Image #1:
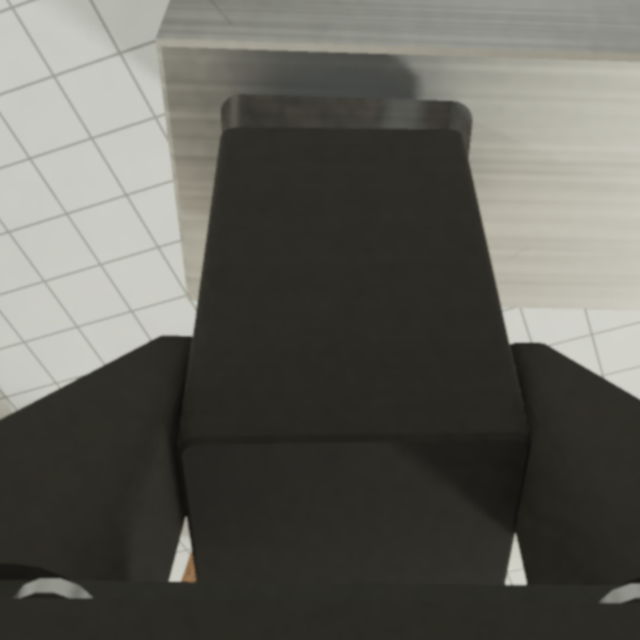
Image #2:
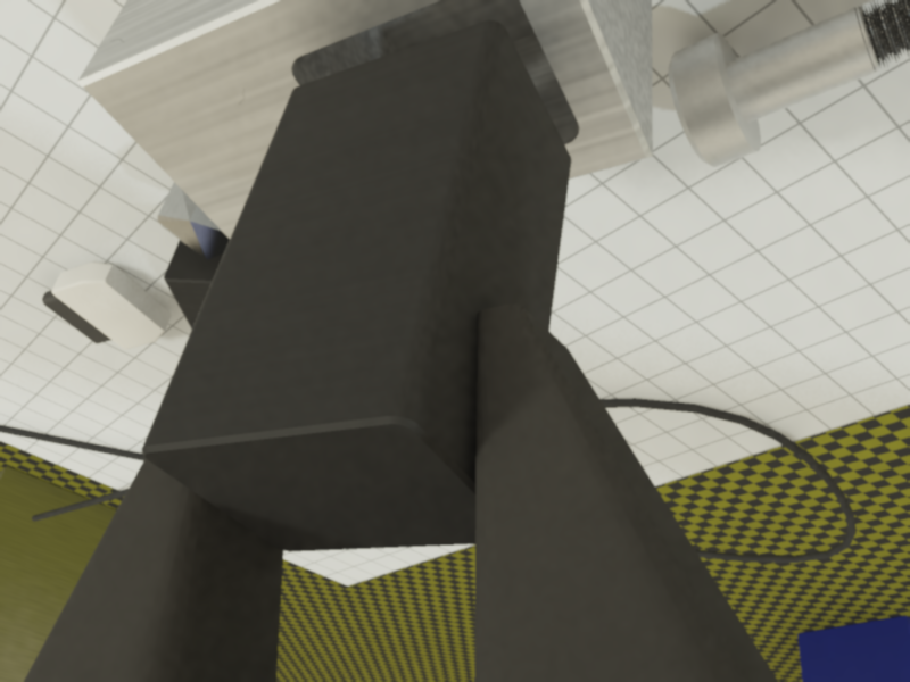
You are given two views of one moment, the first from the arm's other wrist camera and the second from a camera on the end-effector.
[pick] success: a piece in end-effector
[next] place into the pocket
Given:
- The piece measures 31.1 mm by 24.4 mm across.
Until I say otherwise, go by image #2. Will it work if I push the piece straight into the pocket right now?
Yes. It's lined up and straight, so push it straight in.
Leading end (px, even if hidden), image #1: (342,208)
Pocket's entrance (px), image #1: (346,185)
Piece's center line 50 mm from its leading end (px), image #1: (353,494)
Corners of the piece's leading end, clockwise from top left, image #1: (222,129), (461,130), (447,277), (235,278)
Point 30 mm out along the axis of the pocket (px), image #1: (341,325)
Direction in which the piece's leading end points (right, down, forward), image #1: [-0.06, -0.67, 0.74]
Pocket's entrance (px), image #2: (436,101)
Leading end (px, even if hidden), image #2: (433,126)
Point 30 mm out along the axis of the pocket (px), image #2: (399,266)
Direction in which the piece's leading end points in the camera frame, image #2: [0.16, -0.81, 0.56]
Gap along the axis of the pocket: 5.6 mm
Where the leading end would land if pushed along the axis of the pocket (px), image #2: (438,99)
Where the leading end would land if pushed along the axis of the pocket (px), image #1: (343,185)
